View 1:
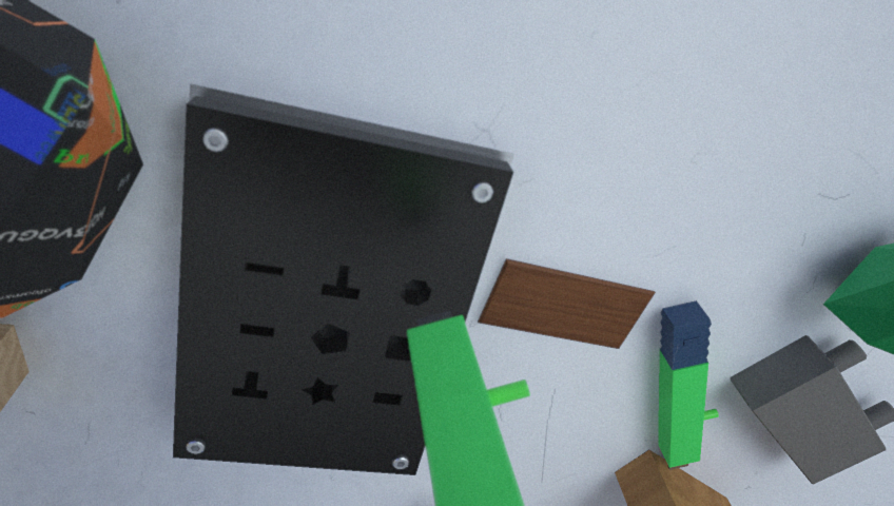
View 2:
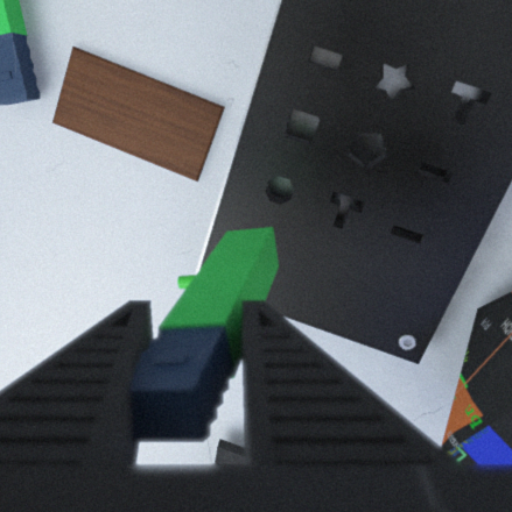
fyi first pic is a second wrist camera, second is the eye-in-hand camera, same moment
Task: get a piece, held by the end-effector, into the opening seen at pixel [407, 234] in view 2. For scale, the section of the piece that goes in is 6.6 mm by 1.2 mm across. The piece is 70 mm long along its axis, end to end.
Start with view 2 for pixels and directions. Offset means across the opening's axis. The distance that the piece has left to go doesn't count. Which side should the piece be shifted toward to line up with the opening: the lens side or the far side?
the far side
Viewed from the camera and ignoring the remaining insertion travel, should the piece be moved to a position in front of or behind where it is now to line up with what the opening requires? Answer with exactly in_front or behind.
behind
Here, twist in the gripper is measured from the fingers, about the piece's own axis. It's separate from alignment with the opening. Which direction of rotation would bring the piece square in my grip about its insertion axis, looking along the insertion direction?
Clockwise
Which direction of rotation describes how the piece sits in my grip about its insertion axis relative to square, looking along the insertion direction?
Counterclockwise
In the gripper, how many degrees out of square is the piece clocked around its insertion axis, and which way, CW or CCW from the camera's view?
9° CCW
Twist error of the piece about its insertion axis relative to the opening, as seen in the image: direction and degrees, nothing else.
counterclockwise 26°
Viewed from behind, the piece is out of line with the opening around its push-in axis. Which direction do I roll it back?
Clockwise
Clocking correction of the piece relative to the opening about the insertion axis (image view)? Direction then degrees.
CW 26 deg
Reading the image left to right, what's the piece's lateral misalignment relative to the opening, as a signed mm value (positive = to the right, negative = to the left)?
-34.3 mm
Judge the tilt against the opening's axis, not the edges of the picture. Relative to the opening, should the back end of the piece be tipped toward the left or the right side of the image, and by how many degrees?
Toward the right side, 2 degrees
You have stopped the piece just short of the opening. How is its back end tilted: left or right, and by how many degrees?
Left, 2°
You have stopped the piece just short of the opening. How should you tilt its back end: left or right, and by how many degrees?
Right, 2°
